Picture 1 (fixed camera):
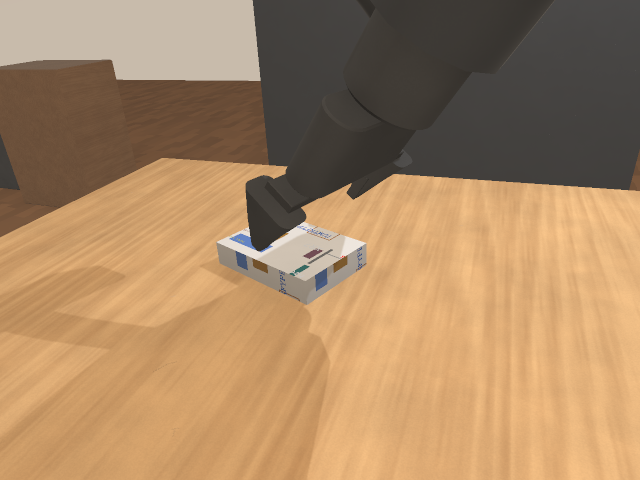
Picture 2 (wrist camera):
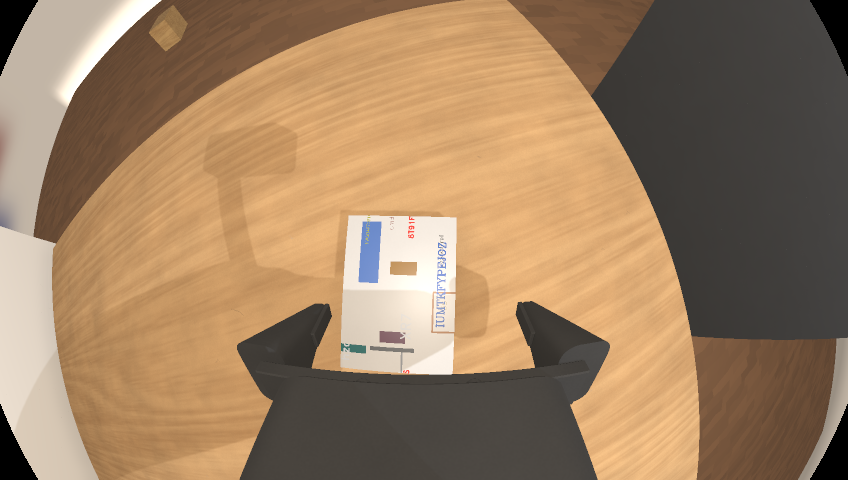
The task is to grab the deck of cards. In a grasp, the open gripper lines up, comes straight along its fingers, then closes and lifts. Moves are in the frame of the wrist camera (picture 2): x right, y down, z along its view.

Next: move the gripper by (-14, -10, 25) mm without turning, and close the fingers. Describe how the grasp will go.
It's held firmly, and lifts cleanly.

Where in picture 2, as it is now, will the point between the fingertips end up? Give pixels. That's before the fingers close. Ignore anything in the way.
(398, 281)

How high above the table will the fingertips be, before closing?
11 mm

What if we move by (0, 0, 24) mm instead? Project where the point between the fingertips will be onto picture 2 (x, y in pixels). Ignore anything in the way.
(422, 300)

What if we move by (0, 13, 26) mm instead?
(422, 321)

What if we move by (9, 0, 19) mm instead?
(440, 302)

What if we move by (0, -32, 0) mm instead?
(422, 243)

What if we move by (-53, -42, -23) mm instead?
(291, 219)

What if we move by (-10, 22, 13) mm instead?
(404, 345)
